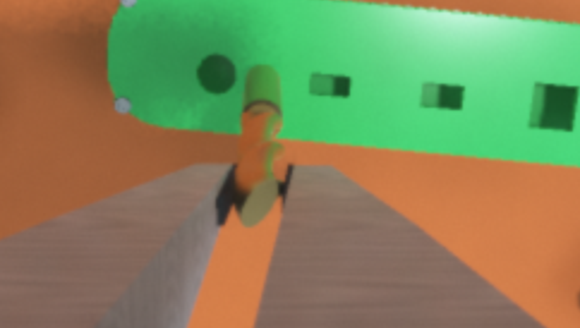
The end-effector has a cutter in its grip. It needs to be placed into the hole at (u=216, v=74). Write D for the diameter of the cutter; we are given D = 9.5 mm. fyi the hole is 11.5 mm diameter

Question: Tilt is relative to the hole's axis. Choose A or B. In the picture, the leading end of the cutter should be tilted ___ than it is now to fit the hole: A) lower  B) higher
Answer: A

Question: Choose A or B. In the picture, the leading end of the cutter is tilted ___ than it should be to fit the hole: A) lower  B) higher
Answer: B

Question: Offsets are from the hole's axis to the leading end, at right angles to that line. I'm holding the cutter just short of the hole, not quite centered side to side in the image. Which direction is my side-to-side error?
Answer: Rightward.

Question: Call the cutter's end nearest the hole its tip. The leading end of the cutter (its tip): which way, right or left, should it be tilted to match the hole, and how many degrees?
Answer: Right, 3.2°

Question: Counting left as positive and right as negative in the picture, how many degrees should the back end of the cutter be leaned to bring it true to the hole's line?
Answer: 3.2°

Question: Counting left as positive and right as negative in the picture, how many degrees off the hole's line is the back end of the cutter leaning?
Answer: -3.2°
